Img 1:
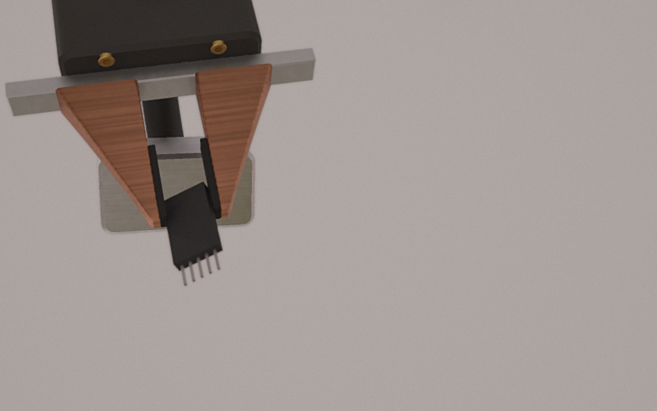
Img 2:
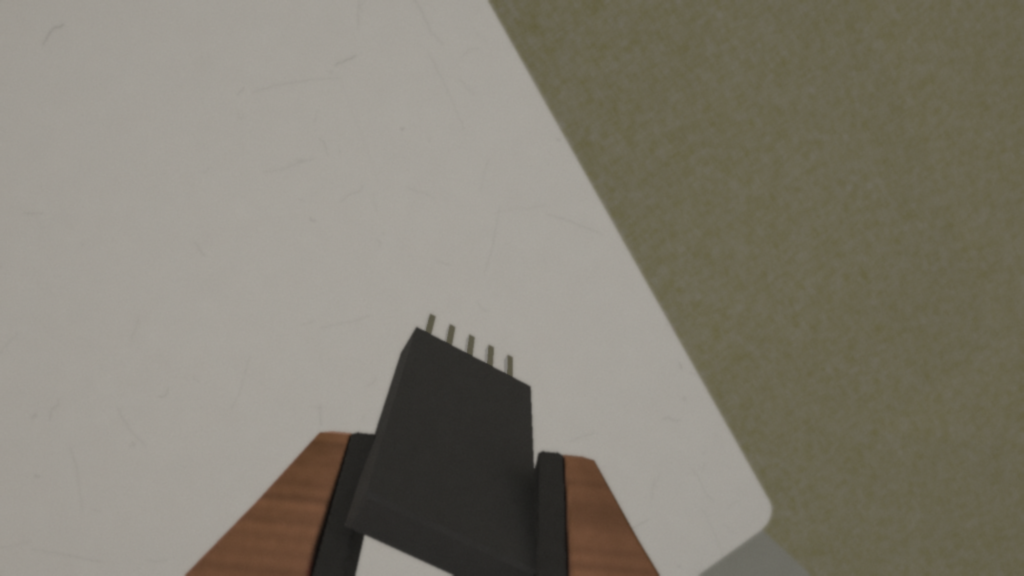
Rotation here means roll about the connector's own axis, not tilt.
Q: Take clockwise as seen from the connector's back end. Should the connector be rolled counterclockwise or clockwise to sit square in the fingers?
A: Counterclockwise
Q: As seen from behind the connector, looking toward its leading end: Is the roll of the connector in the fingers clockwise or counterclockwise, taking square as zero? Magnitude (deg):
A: 24° clockwise
